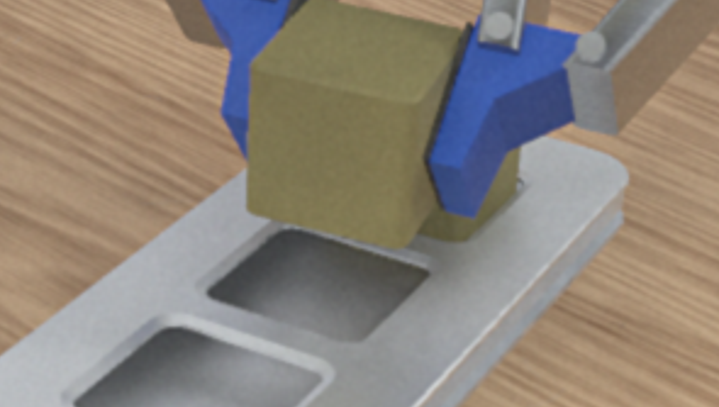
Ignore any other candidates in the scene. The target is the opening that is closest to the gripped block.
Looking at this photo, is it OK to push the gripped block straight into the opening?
Not yet. Tilt the gripped block's upper end 2° farther from the camera, pivoting on its lower end. Roll it 8° clockwise, as seen from its upper end. Shift the gripped block 4.4 mm left. Then guide it straight in.

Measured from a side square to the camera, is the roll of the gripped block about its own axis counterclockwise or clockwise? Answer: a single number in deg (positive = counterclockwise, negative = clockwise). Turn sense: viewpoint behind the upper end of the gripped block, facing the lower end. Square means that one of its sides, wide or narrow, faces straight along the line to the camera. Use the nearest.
-18
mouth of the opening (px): x=320, y=277
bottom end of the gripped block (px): x=351, y=194
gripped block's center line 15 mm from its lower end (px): x=356, y=114
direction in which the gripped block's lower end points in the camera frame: [-0.07, 0.81, 0.58]
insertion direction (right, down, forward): [-0.07, 0.84, 0.54]
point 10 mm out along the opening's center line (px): x=323, y=226

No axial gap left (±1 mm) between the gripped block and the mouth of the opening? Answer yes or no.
no
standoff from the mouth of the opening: 16.7 mm
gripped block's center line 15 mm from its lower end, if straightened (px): x=356, y=112
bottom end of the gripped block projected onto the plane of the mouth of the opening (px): x=345, y=280
